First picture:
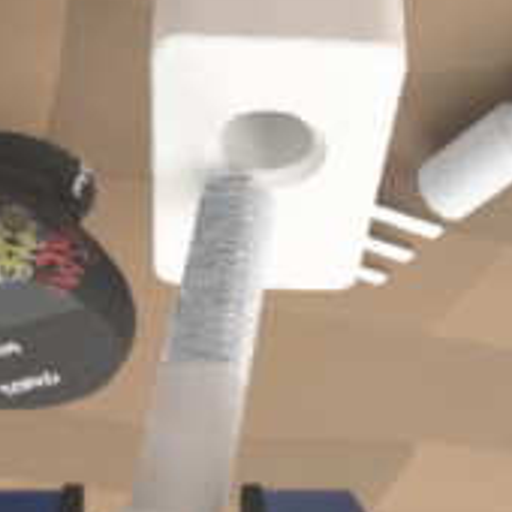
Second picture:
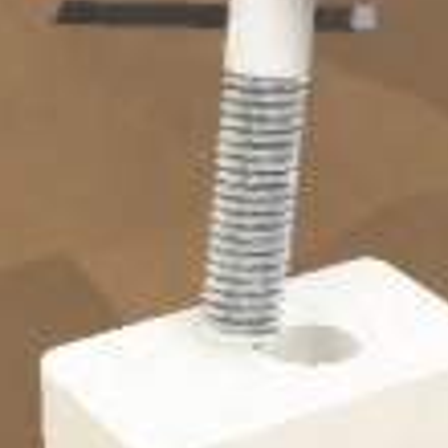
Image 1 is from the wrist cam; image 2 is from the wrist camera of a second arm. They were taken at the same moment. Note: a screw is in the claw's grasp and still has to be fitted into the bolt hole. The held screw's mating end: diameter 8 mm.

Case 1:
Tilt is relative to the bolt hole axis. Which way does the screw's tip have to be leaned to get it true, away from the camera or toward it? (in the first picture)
Toward
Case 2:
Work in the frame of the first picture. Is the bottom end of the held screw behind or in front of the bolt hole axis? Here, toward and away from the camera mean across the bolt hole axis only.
Behind
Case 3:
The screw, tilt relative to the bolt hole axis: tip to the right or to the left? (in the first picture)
Right
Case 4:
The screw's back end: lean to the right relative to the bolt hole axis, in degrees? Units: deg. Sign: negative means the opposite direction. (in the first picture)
-6.2
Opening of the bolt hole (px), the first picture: (265, 151)
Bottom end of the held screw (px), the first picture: (238, 200)
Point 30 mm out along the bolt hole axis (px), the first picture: (260, 428)
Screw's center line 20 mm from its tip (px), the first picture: (209, 346)
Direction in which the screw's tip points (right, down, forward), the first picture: [0.17, -0.74, 0.65]
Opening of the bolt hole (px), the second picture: (311, 334)
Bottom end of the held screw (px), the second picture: (240, 330)
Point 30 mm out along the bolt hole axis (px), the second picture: (311, 38)
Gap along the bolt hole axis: 1.2 mm
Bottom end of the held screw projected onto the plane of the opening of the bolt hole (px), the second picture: (240, 342)
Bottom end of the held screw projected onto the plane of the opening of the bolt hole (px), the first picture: (238, 191)
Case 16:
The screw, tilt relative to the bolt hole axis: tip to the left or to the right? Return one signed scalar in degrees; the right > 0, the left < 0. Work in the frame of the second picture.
-5.9
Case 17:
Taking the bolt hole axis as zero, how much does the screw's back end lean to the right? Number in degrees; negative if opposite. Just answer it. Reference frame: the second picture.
5.9
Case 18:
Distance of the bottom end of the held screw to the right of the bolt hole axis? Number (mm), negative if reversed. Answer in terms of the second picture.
-6.6
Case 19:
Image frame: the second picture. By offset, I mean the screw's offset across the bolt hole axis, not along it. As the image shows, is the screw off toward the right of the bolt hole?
No
